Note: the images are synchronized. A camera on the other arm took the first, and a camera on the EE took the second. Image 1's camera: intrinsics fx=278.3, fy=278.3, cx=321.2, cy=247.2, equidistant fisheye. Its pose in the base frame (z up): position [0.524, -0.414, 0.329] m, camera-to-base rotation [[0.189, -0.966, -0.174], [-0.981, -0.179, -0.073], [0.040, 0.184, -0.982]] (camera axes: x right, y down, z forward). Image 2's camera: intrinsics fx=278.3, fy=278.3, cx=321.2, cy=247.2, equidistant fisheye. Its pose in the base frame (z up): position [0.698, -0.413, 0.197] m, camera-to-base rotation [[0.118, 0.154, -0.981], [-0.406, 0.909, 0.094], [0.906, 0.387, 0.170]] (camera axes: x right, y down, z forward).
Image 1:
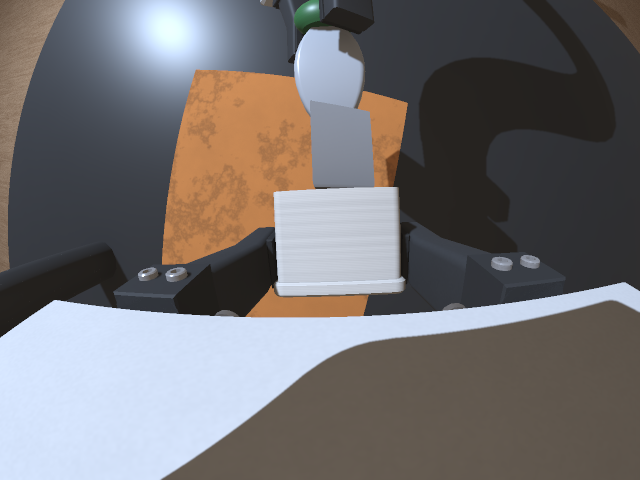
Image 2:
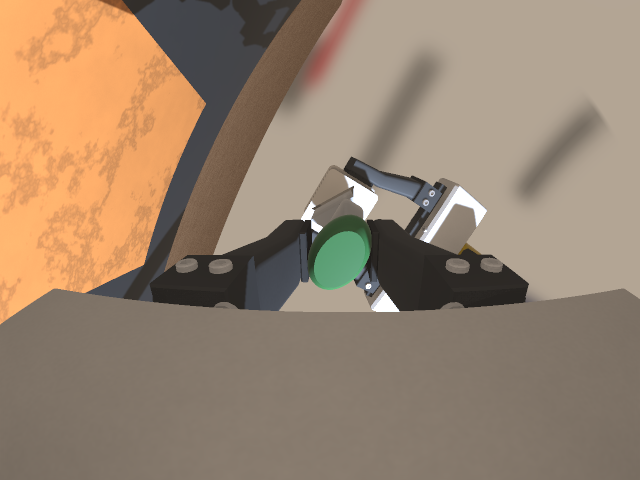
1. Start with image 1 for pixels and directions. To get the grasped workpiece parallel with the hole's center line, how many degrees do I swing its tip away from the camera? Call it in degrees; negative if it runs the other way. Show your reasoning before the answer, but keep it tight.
Tip at [335, 189]
50 mm back along its center line: [329, 69]
If it were straight, that would be at [329, 70]
The difference has a component of 0.2 px toward the camera
At about 1.2 px/mm, that's 0.2 / 1.2 = 0.2 mm
Its tail end leans asin(0.2 / 50) = 0° that way
Answer: 0
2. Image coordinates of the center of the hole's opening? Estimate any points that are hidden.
[336, 193]
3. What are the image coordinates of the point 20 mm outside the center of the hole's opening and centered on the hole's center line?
[333, 141]
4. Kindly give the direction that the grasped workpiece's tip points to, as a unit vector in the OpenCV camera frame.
[0.04, 0.99, 0.10]
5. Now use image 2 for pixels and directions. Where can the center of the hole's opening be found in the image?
[339, 209]
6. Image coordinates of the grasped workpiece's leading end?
[338, 209]
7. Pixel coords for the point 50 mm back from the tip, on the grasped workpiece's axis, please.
[338, 230]
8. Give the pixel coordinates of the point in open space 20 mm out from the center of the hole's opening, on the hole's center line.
[339, 215]
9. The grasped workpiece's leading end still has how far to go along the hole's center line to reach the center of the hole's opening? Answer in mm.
1.5 mm
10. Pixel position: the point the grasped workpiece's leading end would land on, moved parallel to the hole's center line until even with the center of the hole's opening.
[338, 209]
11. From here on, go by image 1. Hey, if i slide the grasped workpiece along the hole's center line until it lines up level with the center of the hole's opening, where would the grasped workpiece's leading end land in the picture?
[335, 193]
